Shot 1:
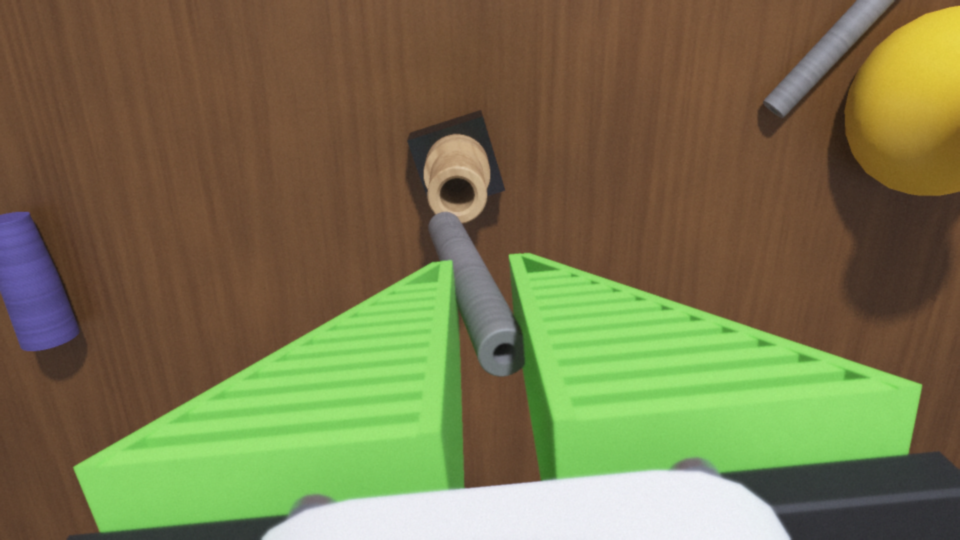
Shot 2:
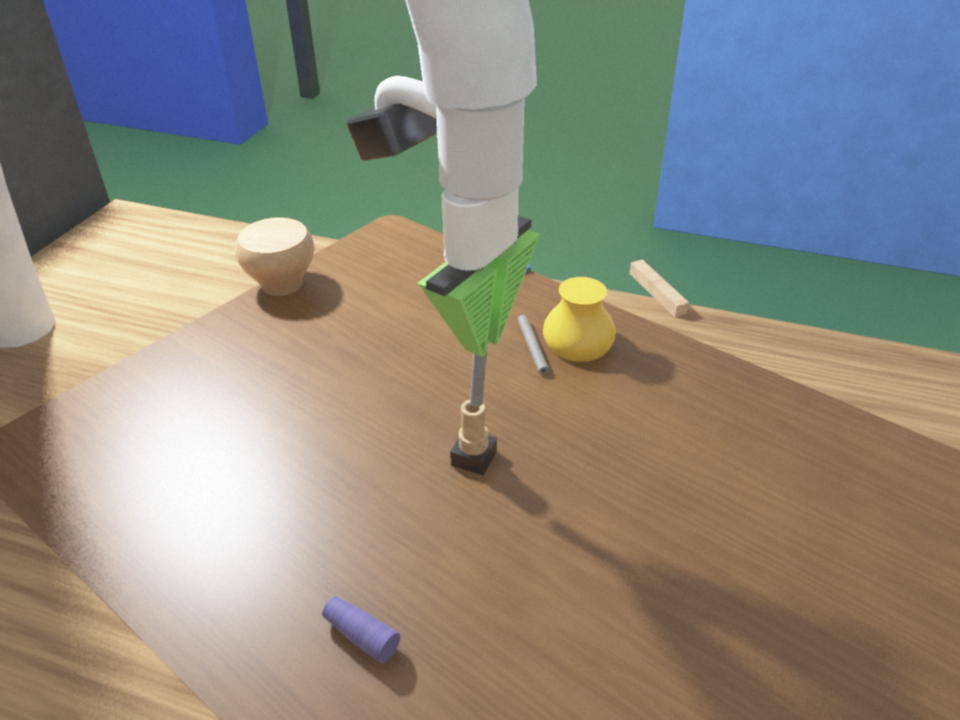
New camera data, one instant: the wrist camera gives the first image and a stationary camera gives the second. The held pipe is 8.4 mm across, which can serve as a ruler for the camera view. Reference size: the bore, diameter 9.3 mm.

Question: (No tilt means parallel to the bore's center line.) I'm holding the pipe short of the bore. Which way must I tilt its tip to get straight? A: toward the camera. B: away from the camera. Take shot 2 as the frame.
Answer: B
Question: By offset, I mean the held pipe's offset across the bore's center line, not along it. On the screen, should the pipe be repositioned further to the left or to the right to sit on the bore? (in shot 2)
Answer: It should be repositioned further to the left.
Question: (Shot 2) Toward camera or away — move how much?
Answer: 6.1 mm away from the camera.
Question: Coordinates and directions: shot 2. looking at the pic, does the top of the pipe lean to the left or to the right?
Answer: right
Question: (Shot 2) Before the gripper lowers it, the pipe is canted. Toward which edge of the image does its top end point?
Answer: Right
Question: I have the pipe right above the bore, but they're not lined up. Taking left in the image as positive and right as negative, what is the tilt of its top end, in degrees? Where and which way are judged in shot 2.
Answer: -5°
